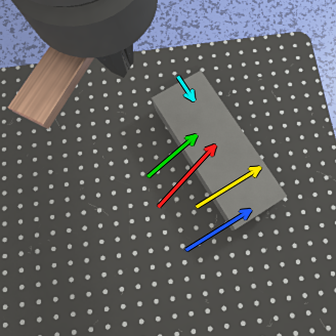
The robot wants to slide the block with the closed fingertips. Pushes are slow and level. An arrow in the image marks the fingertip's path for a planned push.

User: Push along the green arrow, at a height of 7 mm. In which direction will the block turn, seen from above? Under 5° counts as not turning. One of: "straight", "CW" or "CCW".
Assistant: CW
